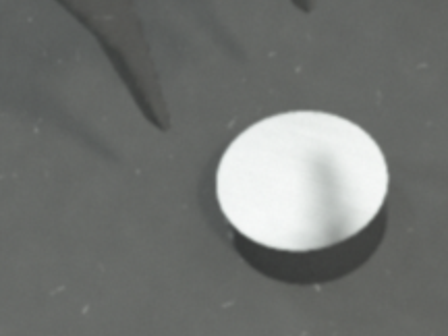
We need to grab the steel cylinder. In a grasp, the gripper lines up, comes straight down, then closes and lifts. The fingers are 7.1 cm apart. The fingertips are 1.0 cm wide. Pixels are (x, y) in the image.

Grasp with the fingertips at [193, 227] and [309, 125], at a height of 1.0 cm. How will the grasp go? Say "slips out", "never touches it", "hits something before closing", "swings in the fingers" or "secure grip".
slips out
